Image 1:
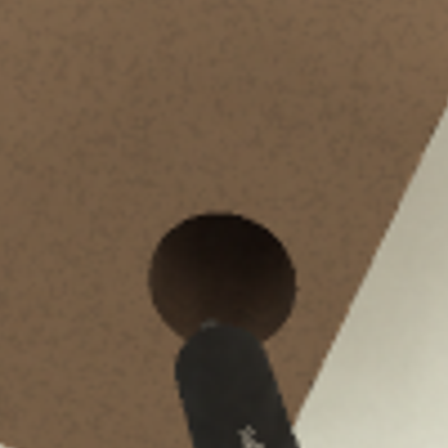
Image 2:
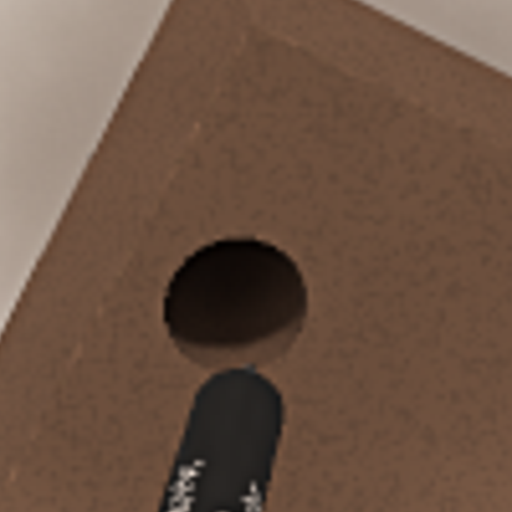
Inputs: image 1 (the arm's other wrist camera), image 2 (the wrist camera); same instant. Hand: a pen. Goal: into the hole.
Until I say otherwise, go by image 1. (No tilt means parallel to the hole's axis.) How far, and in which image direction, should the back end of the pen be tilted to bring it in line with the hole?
12° to the left
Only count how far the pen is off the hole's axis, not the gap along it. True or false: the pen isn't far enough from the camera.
True
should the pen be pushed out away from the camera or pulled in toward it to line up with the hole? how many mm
pushed out away from the camera, 1.3 mm
